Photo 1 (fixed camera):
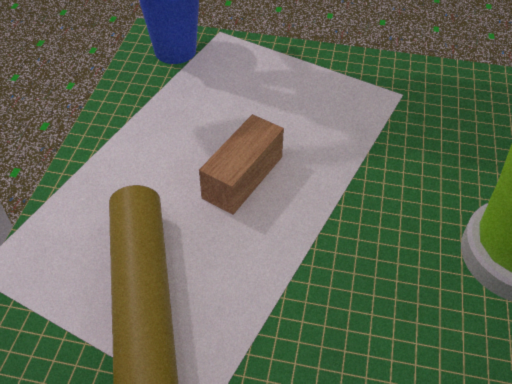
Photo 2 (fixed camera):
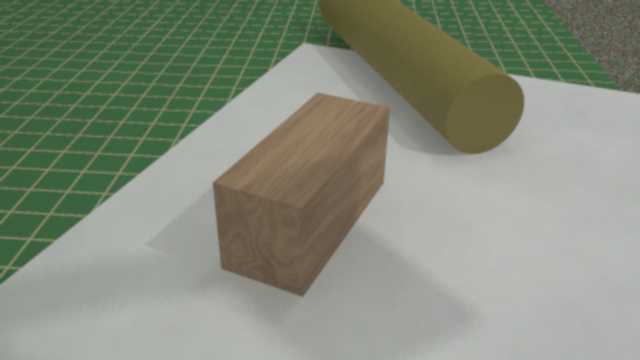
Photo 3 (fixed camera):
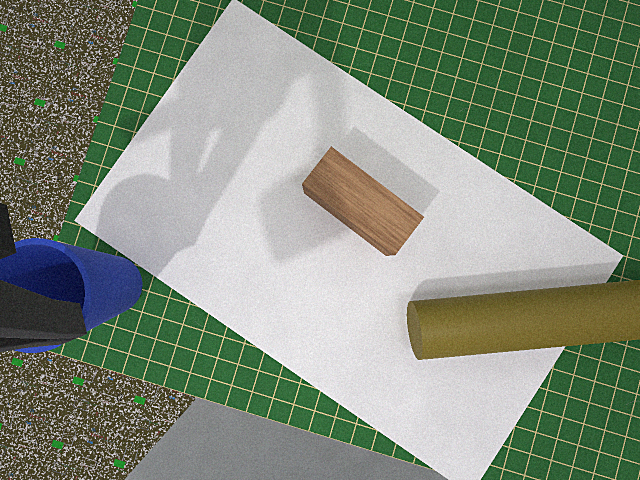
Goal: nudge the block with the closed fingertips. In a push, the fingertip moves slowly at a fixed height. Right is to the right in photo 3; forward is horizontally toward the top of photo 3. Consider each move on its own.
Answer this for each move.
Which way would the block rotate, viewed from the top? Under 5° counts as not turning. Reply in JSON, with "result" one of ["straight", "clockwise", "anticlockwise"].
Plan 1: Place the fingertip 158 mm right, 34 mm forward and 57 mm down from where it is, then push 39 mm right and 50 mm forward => {"result": "anticlockwise"}
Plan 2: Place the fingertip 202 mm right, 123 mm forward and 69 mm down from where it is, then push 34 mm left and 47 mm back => {"result": "straight"}
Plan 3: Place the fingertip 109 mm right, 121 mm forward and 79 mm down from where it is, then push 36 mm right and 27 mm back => {"result": "straight"}
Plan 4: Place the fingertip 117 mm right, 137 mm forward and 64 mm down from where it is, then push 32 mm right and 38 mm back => {"result": "straight"}
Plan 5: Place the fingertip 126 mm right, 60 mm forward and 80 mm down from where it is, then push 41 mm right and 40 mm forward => {"result": "clockwise"}
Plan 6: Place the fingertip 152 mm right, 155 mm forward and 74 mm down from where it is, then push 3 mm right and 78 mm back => {"result": "anticlockwise"}
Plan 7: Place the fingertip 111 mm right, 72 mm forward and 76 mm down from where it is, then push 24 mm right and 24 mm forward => {"result": "clockwise"}
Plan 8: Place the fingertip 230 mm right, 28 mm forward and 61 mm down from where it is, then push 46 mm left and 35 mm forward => {"result": "straight"}
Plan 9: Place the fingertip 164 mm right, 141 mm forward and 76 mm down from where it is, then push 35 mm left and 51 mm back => {"result": "anticlockwise"}
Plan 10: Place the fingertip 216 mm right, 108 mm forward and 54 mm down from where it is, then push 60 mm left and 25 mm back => {"result": "anticlockwise"}
